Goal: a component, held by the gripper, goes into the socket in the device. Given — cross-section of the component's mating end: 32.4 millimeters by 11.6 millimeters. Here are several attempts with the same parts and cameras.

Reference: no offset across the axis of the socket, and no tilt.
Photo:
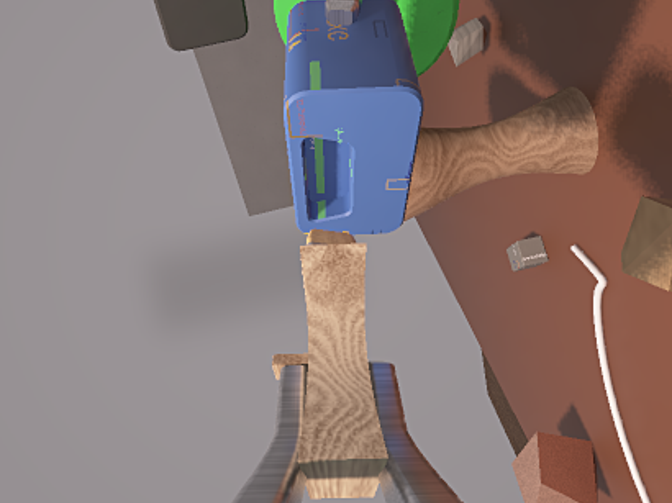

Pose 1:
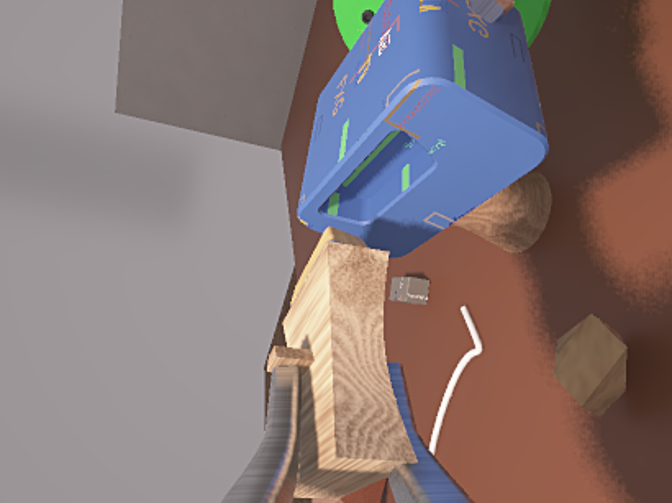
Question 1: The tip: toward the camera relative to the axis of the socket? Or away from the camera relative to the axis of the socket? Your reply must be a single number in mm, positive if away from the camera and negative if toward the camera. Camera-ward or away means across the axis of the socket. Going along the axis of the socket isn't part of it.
18
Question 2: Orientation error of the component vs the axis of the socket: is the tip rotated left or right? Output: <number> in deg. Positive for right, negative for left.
-8
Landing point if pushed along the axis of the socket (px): [333, 226]

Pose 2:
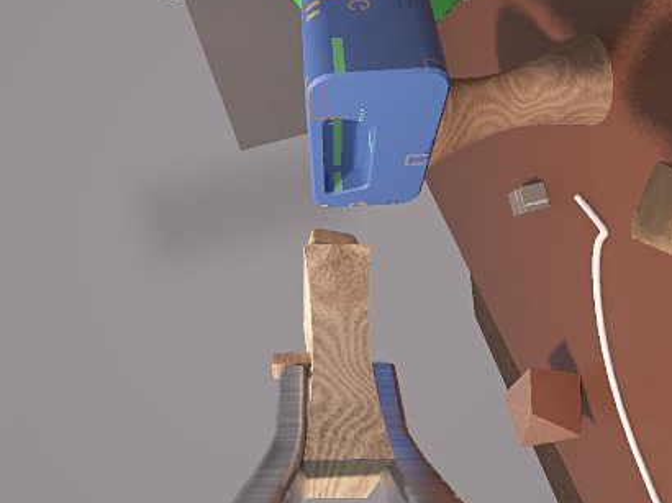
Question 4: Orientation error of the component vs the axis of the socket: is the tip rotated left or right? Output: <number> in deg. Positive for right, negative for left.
1
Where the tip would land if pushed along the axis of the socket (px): [325, 162]

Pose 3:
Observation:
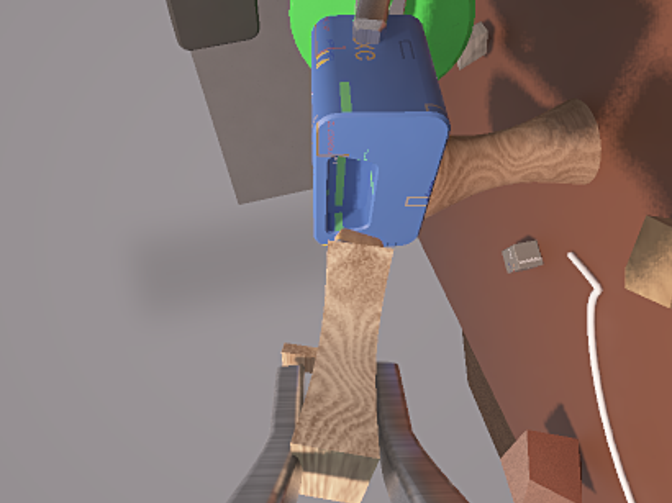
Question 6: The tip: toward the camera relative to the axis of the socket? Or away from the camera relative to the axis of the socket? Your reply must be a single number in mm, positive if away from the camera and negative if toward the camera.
-4
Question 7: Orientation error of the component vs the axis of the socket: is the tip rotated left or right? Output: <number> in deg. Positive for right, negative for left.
10
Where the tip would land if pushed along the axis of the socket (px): [351, 189]

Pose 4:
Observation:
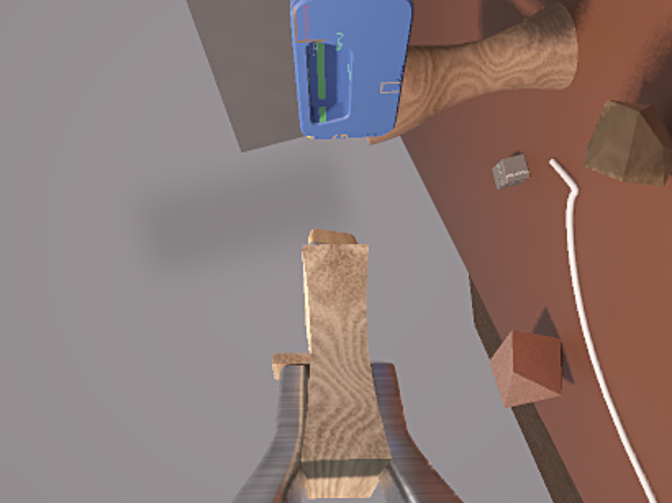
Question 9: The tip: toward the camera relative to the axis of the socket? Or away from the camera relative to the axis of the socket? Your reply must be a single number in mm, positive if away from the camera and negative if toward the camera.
-2
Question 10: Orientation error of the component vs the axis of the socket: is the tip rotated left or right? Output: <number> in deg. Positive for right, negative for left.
1
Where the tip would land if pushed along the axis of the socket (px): [321, 83]

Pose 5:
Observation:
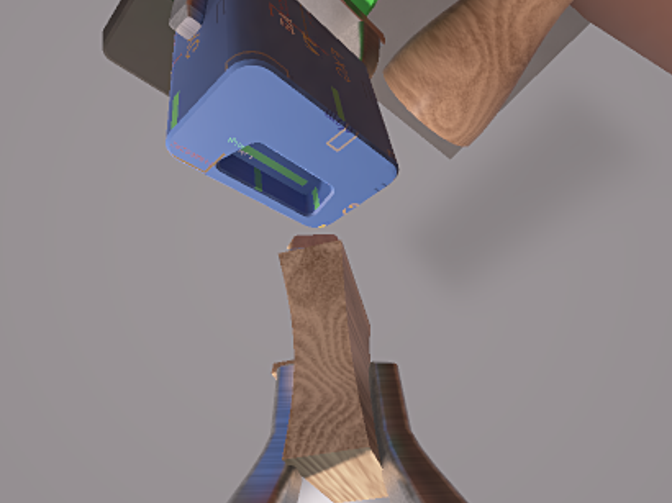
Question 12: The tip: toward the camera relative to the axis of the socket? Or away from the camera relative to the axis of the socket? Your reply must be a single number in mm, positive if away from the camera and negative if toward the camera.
9
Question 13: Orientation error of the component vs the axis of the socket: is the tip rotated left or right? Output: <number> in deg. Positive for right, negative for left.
3
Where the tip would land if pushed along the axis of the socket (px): [315, 199]

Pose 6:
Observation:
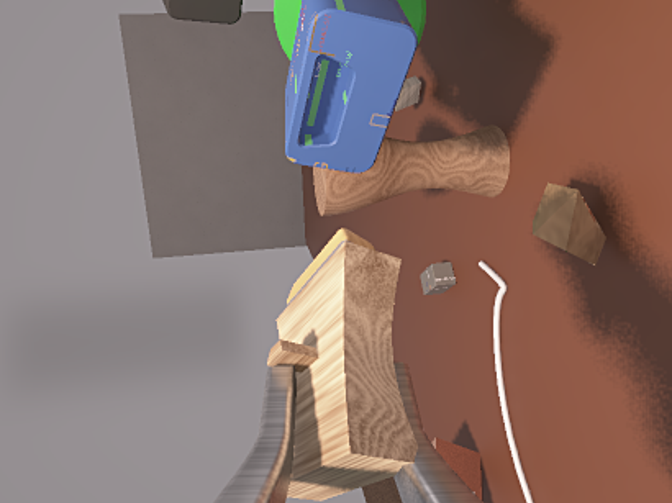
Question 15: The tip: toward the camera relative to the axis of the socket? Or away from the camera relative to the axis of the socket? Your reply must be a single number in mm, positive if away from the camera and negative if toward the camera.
9
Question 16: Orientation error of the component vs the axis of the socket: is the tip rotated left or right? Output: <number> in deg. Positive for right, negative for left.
5
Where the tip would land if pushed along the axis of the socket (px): [318, 130]

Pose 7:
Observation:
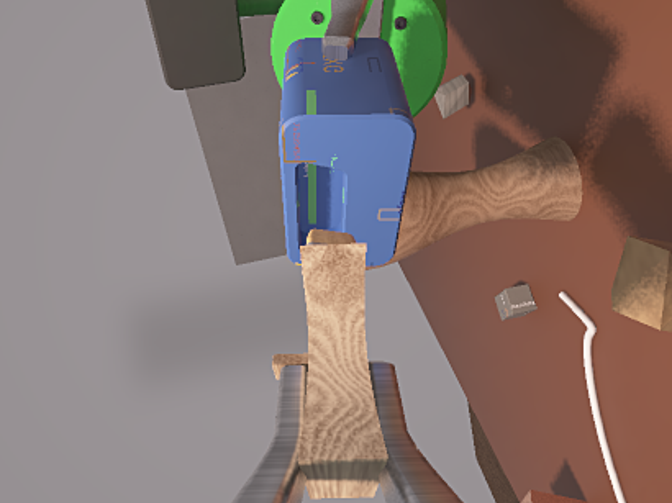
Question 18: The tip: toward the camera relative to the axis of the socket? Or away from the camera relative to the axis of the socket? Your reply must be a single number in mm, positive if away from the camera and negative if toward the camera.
-2
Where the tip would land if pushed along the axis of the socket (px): [329, 205]
